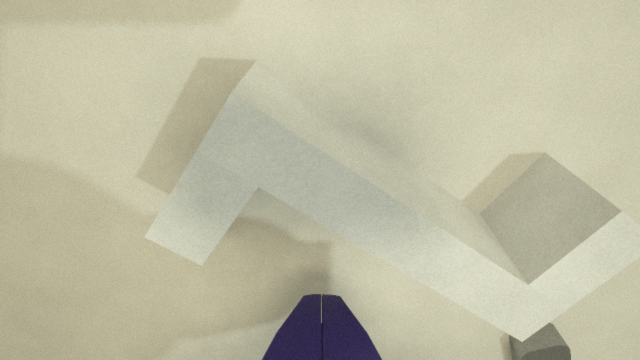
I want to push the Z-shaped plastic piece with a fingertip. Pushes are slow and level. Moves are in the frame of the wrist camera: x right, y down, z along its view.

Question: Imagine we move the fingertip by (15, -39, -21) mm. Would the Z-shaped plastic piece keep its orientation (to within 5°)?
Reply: No

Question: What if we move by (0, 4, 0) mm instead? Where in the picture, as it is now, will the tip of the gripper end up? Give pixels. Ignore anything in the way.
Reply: (321, 315)

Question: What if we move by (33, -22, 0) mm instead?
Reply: (443, 223)

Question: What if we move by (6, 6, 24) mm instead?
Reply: (338, 297)
